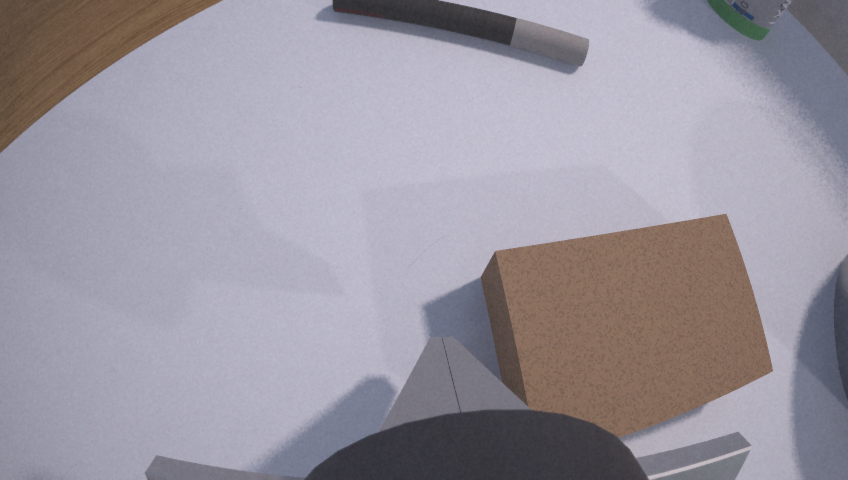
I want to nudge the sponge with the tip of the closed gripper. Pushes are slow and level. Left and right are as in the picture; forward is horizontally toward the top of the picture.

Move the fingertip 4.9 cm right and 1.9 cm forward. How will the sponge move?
It slides, and turns clockwise by about 10° (seen from above).
